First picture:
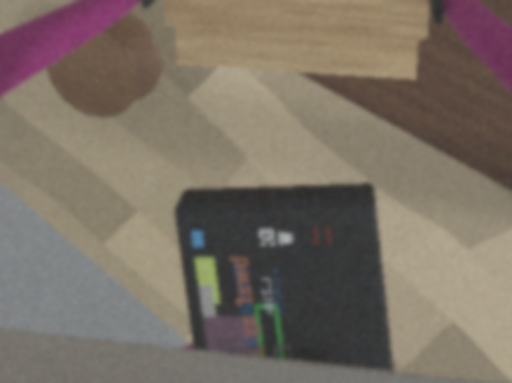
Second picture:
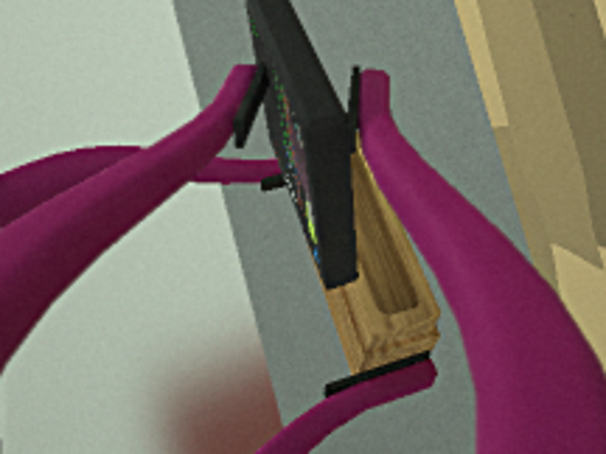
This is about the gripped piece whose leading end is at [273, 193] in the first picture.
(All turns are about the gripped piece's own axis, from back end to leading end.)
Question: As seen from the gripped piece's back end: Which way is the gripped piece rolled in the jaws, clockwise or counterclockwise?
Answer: Counterclockwise

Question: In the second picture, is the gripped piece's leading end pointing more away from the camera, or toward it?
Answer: Away

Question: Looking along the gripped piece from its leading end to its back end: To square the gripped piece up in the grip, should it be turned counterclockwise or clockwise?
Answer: Counterclockwise

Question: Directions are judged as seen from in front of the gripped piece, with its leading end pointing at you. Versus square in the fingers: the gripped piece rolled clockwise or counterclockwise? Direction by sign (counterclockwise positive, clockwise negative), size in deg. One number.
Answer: -24
